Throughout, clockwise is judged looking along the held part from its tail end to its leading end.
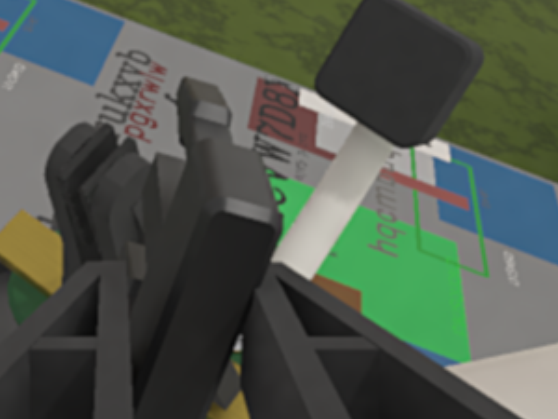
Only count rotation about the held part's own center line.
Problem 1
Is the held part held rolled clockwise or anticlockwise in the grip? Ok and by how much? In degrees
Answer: 17° clockwise
